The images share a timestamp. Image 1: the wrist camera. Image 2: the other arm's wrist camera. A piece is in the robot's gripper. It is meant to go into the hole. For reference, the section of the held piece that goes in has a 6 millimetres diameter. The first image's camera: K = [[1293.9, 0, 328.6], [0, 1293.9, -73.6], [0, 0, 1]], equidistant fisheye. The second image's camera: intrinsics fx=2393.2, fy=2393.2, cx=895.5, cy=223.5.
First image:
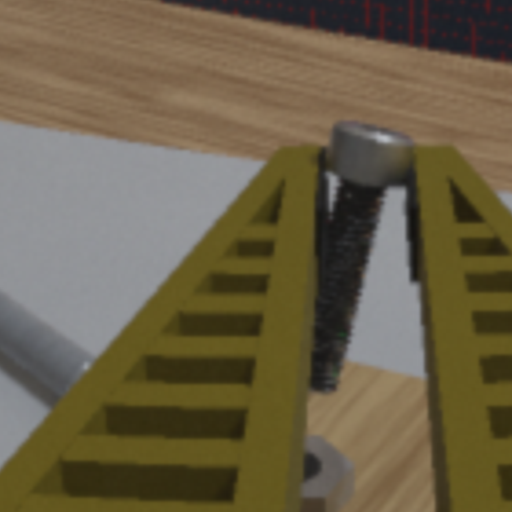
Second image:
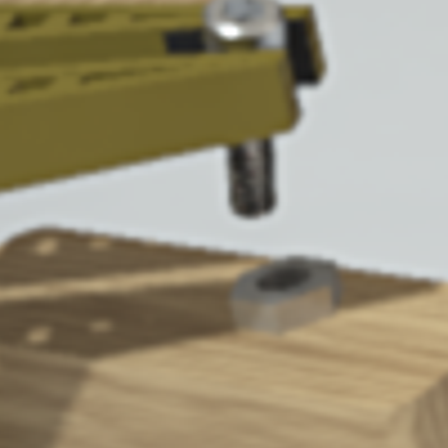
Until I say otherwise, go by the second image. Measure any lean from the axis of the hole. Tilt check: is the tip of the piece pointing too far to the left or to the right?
left
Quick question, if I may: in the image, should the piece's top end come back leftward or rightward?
It should come back 8.3° leftward.
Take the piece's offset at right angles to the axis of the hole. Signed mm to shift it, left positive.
-1.5 mm
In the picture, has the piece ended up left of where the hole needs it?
Yes
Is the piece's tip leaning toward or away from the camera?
It's leaning away from the camera.
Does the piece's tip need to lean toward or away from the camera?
It needs to lean toward the camera.
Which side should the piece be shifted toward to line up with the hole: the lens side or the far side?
the far side
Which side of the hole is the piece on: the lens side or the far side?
the lens side
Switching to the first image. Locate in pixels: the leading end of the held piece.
(312, 385)
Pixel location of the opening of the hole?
(291, 466)
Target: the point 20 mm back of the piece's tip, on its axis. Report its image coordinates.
(354, 218)
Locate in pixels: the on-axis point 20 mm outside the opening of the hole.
(286, 320)
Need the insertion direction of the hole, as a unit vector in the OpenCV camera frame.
[0.02, 0.98, 0.20]
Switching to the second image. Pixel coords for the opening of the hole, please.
(283, 279)
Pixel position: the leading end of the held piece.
(253, 205)
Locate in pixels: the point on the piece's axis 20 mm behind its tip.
(247, 78)
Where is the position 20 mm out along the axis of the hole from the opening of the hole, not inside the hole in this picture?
(248, 138)
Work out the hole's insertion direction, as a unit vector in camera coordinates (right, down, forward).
[0.11, 0.90, 0.43]
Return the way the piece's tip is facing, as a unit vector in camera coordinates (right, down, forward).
[-0.13, 0.76, 0.63]
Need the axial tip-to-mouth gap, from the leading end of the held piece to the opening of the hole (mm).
11.9
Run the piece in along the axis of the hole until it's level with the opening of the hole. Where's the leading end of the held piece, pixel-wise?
(273, 289)
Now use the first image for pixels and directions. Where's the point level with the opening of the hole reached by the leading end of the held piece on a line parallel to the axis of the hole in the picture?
(314, 469)
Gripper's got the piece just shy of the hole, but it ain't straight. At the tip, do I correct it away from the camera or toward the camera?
Away
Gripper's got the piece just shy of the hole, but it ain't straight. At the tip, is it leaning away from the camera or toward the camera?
Toward
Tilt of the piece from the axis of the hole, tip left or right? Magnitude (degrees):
14.7 degrees left
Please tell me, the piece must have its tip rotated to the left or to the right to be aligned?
To the right.
